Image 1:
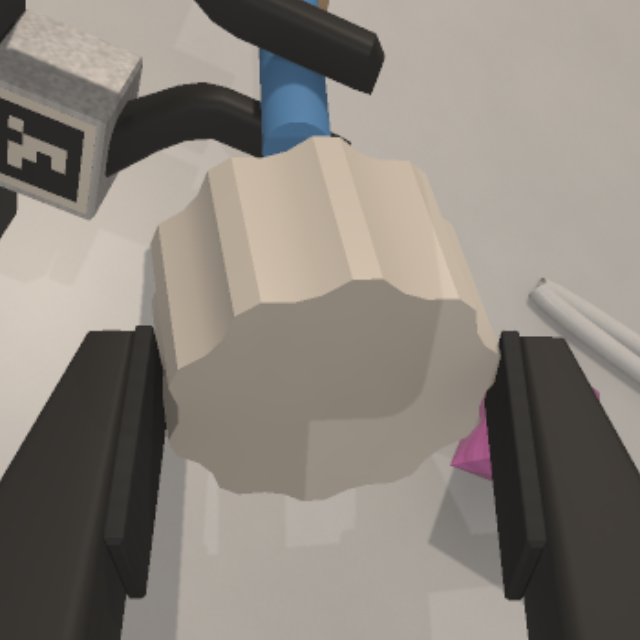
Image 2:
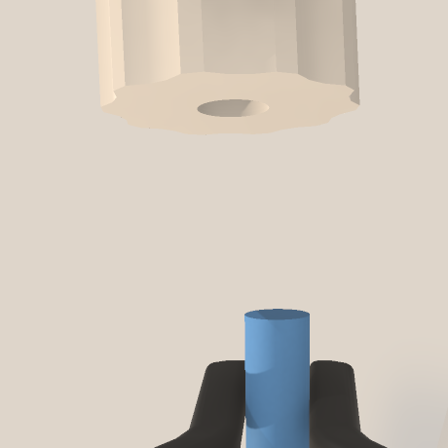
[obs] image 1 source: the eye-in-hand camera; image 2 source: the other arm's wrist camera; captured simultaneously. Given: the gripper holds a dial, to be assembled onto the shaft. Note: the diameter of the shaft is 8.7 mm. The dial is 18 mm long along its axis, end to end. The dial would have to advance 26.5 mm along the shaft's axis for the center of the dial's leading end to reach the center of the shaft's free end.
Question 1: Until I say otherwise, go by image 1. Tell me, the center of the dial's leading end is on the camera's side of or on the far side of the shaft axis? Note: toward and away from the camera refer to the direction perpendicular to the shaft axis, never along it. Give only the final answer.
Camera's side

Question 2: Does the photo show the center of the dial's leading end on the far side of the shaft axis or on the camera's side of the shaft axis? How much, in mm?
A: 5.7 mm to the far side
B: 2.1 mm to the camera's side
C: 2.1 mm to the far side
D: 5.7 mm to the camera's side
D

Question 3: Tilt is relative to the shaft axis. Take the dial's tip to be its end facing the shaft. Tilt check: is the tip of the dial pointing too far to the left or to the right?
left

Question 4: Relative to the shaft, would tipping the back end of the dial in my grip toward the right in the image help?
No
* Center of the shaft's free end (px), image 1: (297, 152)
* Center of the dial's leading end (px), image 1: (303, 271)
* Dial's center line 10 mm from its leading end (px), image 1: (321, 343)
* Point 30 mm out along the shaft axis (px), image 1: (309, 334)
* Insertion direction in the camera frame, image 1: [-0.08, -0.85, 0.52]
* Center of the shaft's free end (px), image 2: (277, 314)
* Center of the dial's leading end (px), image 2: (233, 108)
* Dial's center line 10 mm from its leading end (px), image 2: (229, 28)
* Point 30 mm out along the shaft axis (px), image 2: (276, 82)
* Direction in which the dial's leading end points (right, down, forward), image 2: [0.04, 1.00, 0.02]
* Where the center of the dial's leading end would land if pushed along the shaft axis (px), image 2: (235, 316)
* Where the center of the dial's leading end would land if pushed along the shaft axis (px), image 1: (293, 112)

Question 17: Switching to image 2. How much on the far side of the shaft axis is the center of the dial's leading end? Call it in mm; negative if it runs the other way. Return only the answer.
-1.7

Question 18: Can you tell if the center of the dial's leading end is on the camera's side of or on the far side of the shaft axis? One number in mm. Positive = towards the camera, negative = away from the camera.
1.7
